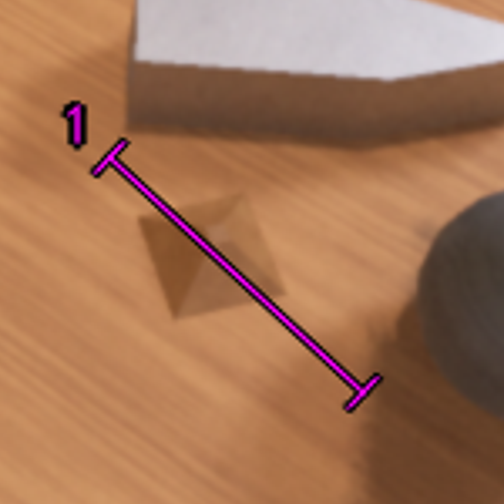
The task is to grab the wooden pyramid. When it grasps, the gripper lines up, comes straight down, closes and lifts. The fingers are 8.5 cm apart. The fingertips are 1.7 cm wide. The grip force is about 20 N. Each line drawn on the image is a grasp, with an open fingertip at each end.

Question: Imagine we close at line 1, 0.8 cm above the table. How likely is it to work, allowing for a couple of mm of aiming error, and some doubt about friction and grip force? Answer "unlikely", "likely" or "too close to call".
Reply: unlikely
